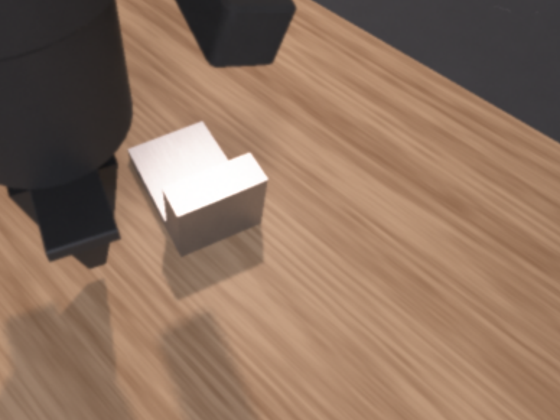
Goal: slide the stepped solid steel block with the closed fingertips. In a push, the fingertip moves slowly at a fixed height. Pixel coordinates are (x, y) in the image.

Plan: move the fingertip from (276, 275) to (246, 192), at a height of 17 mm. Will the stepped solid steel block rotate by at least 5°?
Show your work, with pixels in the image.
In the image, it goes mostly up.
The center of mass is at (201, 192).
The push's line passes right of the center of mass.
Pushing up, right of the center of mass, turns it counterclockwise.
Answer: Yes.
